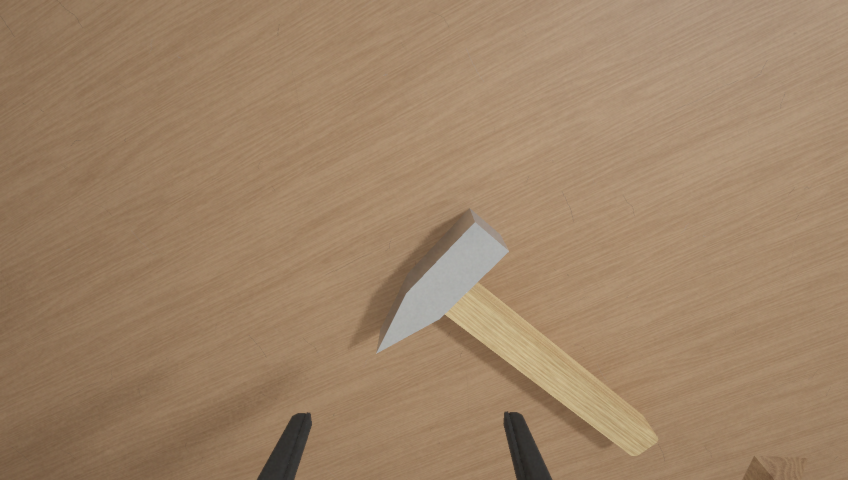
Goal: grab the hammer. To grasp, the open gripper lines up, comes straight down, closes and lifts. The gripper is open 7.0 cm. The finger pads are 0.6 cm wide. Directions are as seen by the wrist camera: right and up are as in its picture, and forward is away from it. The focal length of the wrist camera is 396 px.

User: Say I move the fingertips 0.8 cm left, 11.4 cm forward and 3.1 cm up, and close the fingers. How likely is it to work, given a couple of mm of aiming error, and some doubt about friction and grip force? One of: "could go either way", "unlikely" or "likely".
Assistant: unlikely

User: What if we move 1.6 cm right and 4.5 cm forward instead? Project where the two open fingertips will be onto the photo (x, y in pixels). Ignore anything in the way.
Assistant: (372, 375) and (519, 375)

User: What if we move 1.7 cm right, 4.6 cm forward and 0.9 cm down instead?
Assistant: (374, 392) and (519, 392)

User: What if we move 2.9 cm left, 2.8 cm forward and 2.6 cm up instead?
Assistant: (263, 329) and (424, 329)

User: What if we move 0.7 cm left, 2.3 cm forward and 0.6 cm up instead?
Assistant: (310, 380) and (476, 379)

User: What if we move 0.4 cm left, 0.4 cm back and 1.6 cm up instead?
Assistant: (298, 377) and (495, 376)

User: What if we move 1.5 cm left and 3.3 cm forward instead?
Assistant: (299, 385) and (455, 384)
